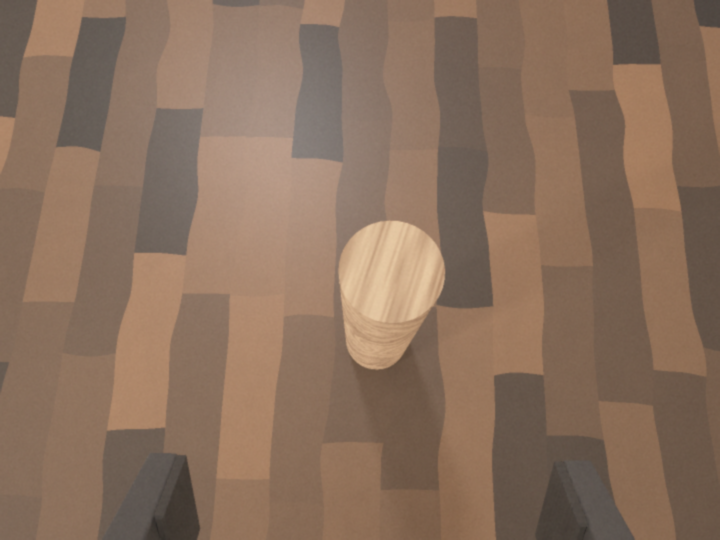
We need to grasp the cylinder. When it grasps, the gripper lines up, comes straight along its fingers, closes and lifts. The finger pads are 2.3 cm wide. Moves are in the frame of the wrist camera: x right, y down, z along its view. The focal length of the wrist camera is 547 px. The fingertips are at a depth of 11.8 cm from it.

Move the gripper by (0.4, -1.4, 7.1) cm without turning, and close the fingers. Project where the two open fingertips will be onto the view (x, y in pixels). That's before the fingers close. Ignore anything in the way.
(267, 367) and (484, 371)

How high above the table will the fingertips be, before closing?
4.6 cm

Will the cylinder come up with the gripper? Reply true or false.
false
